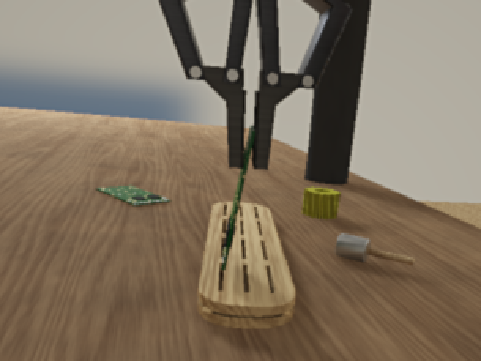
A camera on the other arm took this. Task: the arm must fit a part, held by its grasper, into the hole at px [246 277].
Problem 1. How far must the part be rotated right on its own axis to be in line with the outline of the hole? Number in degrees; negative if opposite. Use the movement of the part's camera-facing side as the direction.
+1

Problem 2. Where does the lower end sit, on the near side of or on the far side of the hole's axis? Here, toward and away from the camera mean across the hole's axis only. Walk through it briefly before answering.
Lower end at (224, 257), hole at (246, 277)
Gap along the axis ≈ 6.1 mm
Pushed straight in, it lands at (223, 268)
Its miss has a component of 7.1 px to the far side
Scale that way ≈ 0.74 px/mm
Offset = 7.1 / 0.74 = 9.6 mm
So: far side

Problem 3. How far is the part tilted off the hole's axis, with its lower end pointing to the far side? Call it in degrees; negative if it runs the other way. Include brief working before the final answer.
If it were straight, the part would be seen about 70° from end-on
It's seen about 70° from end-on
Its upper end leans 70 - 70 = 0°
So: 0

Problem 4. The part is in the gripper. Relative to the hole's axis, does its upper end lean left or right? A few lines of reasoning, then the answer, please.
Lower end at (224, 257)
50 mm back along its center line: (245, 161)
If it were straight, that would be at (230, 159)
The difference has a component of 15.3 px right
At about 2.11 px/mm, that's 15.3 / 2.11 = 7.3 mm
Its upper end leans asin(7.3 / 50) = 8° that way, so its lower end points left
So: right
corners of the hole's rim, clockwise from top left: (242, 264), (247, 264), (249, 292), (244, 291)
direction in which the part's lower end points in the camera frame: [-0.24, 0.92, 0.29]
